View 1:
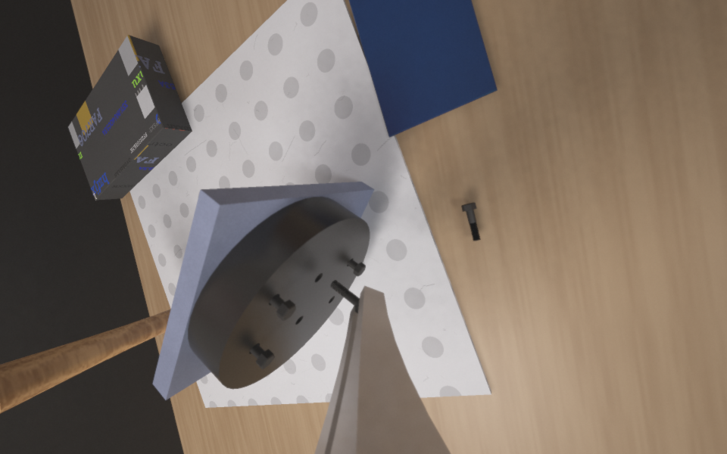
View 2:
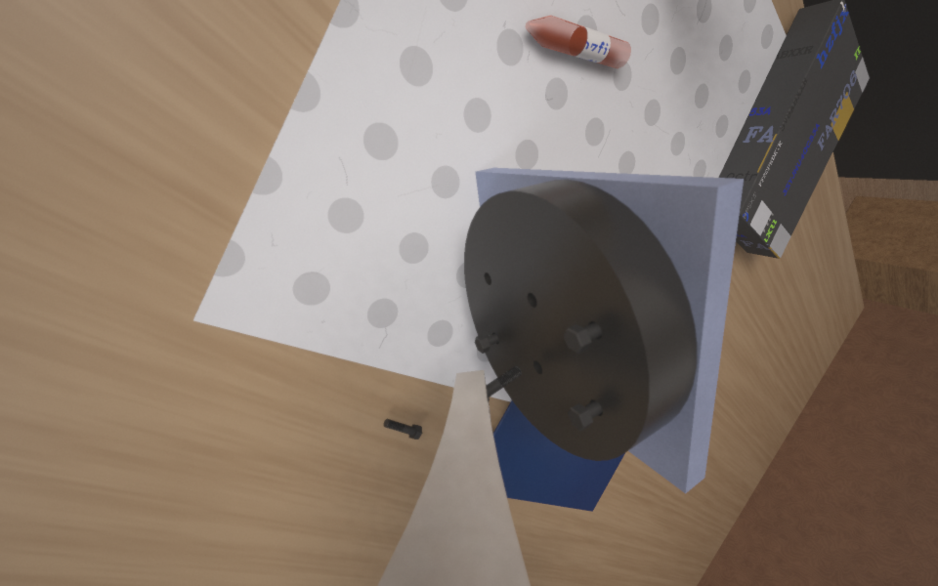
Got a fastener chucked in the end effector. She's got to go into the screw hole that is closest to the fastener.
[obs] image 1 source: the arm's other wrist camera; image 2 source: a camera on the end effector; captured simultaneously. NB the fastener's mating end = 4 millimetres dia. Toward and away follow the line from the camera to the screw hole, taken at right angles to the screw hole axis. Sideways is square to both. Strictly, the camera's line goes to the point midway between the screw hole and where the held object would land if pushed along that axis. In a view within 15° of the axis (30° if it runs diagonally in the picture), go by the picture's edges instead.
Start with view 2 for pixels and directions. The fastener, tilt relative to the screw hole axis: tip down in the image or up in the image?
up

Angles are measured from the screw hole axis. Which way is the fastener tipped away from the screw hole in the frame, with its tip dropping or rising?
rising

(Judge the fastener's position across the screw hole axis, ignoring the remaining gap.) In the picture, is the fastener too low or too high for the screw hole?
It's too high in the picture.

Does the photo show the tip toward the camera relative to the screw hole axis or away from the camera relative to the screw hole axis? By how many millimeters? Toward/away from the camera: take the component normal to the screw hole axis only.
away, 2.6 mm

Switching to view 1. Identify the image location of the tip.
(333, 283)

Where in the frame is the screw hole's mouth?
(318, 277)

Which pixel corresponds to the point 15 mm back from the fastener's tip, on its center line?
(358, 302)

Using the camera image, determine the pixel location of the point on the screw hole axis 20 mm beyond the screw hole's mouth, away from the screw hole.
(353, 305)

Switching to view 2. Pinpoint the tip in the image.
(518, 370)

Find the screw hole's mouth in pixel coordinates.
(537, 367)

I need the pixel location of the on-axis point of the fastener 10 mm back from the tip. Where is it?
(496, 385)

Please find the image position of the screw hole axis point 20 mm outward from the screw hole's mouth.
(489, 390)

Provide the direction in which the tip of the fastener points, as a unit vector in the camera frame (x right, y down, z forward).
[0.78, -0.40, 0.48]

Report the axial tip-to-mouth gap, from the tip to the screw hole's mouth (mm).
6.2 mm

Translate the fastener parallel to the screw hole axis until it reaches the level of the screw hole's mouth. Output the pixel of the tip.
(532, 363)

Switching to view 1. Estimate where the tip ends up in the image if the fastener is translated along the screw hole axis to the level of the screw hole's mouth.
(323, 275)
